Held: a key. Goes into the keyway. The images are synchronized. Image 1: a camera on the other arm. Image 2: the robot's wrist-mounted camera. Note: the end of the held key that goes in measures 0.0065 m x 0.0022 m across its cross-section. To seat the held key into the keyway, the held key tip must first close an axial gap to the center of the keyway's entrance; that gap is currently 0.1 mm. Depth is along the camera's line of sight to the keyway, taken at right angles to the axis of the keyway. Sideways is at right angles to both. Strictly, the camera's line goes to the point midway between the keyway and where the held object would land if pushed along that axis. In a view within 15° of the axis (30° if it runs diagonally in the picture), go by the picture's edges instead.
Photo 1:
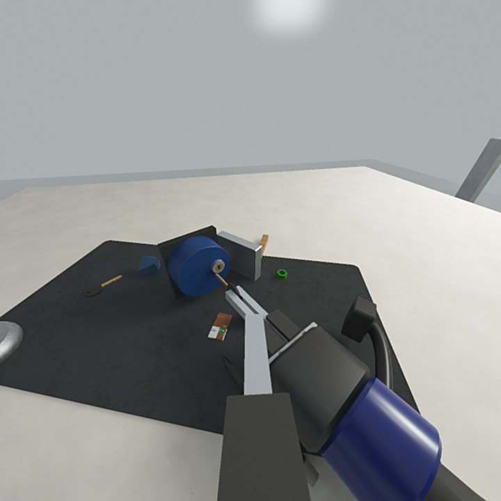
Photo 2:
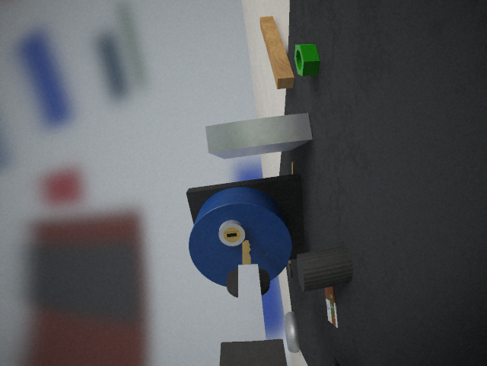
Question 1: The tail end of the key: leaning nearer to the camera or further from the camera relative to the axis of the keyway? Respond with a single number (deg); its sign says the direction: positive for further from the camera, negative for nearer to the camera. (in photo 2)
0.0
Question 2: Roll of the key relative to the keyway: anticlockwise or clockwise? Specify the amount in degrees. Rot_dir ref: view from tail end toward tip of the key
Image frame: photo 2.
Hard to tell from this view: probably between 31.0° clockwise and 1.0° clockwise. A closer look or another angle would help.
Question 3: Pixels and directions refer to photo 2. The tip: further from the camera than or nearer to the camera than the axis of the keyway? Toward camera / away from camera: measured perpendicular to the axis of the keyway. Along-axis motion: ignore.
Further
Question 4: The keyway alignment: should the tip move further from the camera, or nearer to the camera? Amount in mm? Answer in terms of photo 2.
Nearer, 5.0 mm
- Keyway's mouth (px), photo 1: [219, 267]
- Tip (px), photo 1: [215, 274]
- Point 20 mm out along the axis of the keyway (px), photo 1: [226, 274]
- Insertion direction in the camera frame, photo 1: [-0.63, -0.46, 0.63]
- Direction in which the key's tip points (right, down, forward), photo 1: [-0.63, -0.46, 0.63]
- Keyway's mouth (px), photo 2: [231, 235]
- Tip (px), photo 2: [247, 241]
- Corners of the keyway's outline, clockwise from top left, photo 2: [226, 233], [236, 232], [237, 236], [227, 237]
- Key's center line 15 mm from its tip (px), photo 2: [247, 253]
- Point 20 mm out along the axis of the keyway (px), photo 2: [230, 250]
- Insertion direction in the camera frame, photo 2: [0.00, -0.31, 0.95]
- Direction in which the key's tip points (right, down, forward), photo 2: [0.00, -0.31, 0.95]
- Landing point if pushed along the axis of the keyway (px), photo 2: [247, 241]
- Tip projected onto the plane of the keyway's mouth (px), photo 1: [215, 274]
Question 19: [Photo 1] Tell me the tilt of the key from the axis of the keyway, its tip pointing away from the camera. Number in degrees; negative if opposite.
0.0
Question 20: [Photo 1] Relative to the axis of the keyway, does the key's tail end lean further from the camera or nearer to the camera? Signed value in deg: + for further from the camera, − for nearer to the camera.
0.0
